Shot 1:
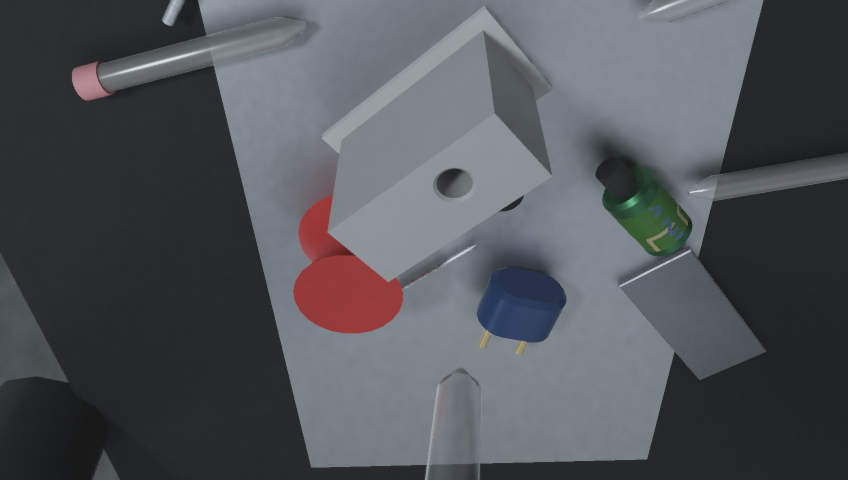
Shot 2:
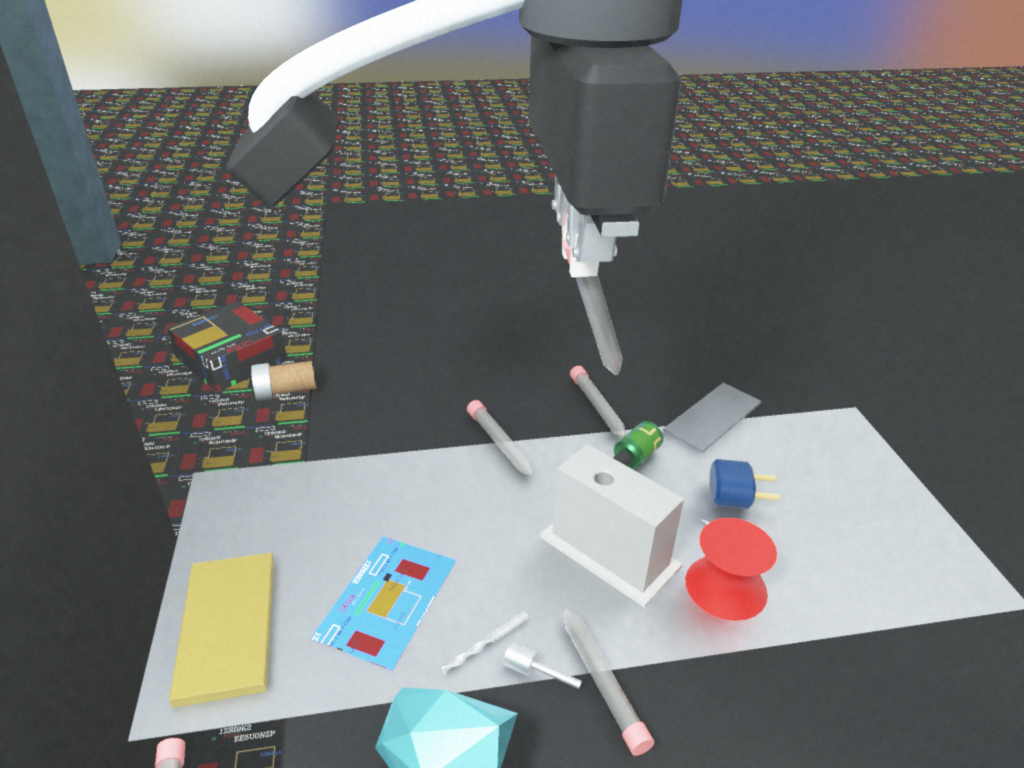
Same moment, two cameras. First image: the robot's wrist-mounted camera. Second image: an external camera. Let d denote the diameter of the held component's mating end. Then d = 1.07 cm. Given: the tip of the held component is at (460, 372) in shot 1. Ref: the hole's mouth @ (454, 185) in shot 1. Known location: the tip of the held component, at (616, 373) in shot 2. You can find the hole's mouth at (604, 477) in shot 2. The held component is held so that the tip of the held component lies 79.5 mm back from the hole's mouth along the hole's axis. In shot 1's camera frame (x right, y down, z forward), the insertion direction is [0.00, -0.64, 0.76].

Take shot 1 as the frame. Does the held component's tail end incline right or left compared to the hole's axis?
Left

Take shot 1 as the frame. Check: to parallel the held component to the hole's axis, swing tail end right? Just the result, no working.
Yes

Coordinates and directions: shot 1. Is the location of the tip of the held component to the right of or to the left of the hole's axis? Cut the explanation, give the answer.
Left

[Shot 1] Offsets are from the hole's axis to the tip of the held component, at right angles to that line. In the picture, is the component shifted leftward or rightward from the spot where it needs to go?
It's shifted leftward.

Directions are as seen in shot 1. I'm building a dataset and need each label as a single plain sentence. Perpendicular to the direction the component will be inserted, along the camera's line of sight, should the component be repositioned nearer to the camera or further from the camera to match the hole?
It should be repositioned further from the camera.

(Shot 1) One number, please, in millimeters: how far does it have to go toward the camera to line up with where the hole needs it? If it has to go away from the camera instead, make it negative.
-0.7 mm

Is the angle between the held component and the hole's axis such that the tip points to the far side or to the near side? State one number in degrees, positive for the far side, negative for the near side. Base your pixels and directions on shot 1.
20
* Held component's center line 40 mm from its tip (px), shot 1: (452, 474)
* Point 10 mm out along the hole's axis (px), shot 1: (455, 204)
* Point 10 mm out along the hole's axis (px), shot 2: (605, 465)
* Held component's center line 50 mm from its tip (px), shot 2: (595, 304)
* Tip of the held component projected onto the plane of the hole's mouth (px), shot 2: (603, 478)
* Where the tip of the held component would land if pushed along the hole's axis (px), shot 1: (451, 184)

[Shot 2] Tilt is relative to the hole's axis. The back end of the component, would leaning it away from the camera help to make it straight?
Yes

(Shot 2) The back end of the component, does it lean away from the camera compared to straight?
No
